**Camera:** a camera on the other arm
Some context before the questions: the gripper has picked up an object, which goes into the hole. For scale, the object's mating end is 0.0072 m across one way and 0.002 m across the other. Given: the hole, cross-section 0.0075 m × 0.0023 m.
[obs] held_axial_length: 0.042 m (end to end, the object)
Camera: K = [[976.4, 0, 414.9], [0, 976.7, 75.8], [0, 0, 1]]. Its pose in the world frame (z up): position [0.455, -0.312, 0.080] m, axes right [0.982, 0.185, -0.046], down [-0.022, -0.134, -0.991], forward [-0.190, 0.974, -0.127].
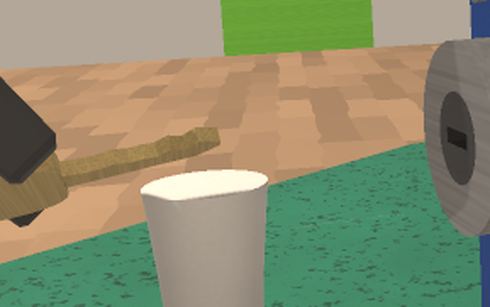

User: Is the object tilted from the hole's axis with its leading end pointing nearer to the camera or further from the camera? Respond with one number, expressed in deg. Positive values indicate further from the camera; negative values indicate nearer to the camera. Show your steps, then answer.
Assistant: If it were straight, the object would be seen about 83° from end-on
It's seen about 84° from end-on
Its back end leans 84 - 83 = 1° further from the camera, so its leading end points nearer to the camera
So: -1

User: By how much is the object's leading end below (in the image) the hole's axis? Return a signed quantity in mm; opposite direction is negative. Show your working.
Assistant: Leading end at (218, 136), hole at (457, 138)
Gap along the axis ≈ 32.0 mm
Pushed straight in, it lands at (437, 113)
Its miss has a component of 26.8 px toward the top of the picture
Scale that way ≈ 6.99 px/mm
Offset = 26.8 / 6.99 = 3.8 mm
So: -3.8

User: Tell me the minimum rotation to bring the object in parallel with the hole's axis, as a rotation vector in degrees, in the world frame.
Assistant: [-4, 7, 0]

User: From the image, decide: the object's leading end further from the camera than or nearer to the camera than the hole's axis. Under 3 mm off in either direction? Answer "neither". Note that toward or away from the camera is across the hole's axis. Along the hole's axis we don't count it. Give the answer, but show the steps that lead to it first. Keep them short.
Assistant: Leading end at (218, 136), hole at (457, 138)
Gap along the axis ≈ 32.0 mm
Pushed straight in, it lands at (437, 113)
Its miss has a component of 16.2 px further from the camera
Scale that way ≈ 2.45 px/mm
Offset = 16.2 / 2.45 = 6.6 mm
So: further

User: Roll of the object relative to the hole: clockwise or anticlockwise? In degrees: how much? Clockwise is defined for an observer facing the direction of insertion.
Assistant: anticlockwise, 25°

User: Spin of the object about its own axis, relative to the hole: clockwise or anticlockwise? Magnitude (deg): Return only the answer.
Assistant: anticlockwise, 25°

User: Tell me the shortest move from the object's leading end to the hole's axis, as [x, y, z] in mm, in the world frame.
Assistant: [3.6, -6.2, -2.5]

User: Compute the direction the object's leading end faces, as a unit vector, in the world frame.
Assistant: [0.85, 0.50, 0.14]

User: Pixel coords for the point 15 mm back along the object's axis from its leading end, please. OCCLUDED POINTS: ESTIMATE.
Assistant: (105, 163)

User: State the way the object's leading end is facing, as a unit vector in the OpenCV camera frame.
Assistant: [0.92, -0.22, 0.31]

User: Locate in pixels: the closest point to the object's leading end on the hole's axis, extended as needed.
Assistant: (227, 164)
